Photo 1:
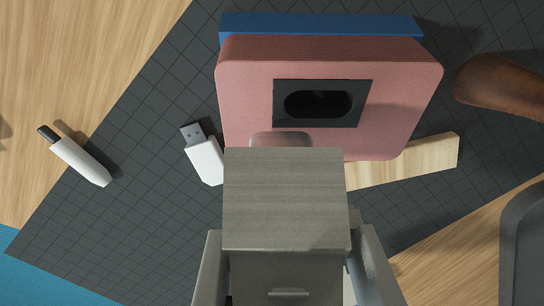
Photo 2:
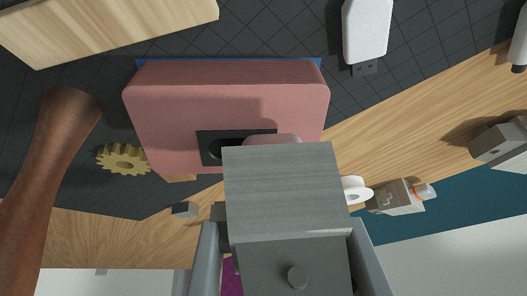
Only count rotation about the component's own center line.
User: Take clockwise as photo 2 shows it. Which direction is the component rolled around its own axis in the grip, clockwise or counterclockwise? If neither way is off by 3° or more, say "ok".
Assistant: ok
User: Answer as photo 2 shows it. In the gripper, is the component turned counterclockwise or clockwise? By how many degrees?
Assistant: 0°
